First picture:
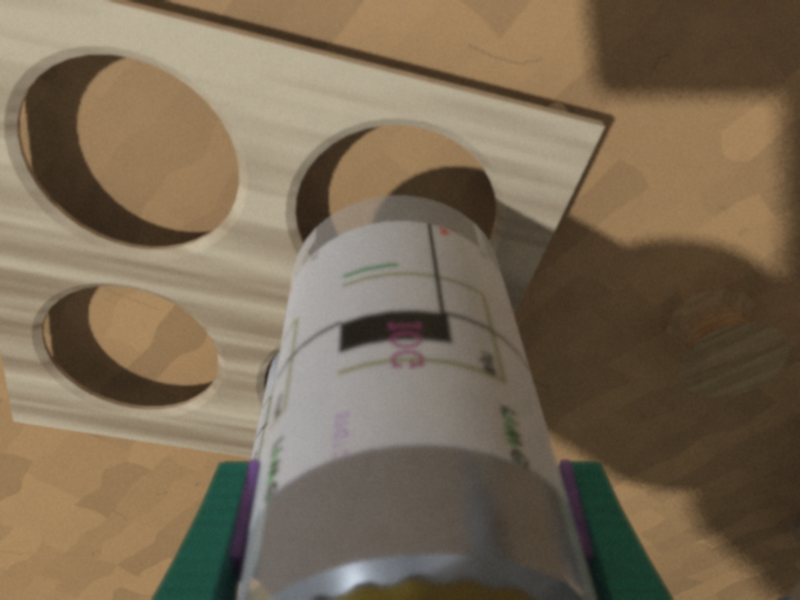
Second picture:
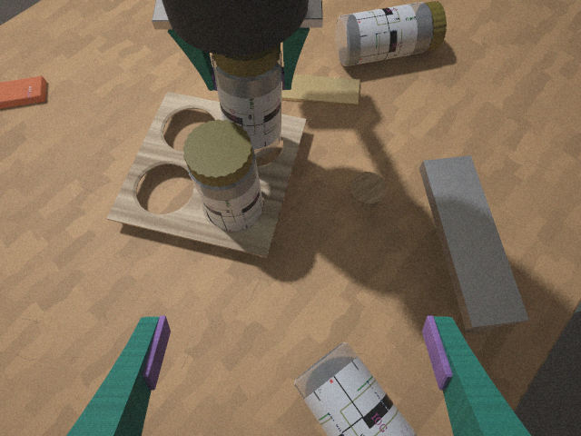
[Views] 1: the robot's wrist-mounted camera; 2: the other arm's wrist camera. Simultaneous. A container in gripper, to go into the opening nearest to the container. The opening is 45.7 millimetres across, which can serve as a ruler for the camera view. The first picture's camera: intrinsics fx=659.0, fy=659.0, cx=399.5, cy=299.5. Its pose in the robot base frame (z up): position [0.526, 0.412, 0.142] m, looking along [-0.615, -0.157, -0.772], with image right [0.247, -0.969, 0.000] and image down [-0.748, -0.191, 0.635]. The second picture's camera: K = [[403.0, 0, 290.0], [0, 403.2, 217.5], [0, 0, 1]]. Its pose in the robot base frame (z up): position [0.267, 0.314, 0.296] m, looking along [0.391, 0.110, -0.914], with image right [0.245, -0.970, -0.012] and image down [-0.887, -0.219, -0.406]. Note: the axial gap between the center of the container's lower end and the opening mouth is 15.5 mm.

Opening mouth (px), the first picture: [396, 222]
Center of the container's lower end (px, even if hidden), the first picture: [396, 283]
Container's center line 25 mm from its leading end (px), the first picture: [400, 361]
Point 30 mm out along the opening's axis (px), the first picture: [395, 308]
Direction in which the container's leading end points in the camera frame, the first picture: [-0.04, -0.59, 0.81]
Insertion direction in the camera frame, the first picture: [0.00, -0.64, 0.77]
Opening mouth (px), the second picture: [255, 142]
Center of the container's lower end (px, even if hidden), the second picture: [253, 136]
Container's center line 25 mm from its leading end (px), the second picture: [251, 114]
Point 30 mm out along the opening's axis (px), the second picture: [252, 119]
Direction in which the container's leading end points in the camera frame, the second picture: [-0.03, 0.46, 0.89]
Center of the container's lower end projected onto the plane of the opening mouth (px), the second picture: [255, 147]
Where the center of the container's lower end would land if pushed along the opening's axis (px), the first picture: [396, 241]
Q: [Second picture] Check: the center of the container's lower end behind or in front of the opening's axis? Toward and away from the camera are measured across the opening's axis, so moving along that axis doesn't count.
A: In front
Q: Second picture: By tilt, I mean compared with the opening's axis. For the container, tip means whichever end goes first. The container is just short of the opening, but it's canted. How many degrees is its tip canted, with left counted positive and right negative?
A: +2.7°
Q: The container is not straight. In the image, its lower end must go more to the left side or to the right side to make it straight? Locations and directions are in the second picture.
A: right
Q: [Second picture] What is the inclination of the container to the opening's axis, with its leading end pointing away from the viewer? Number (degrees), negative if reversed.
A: -2.9
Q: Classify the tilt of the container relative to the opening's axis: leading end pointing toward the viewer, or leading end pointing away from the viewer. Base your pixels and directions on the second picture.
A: Toward
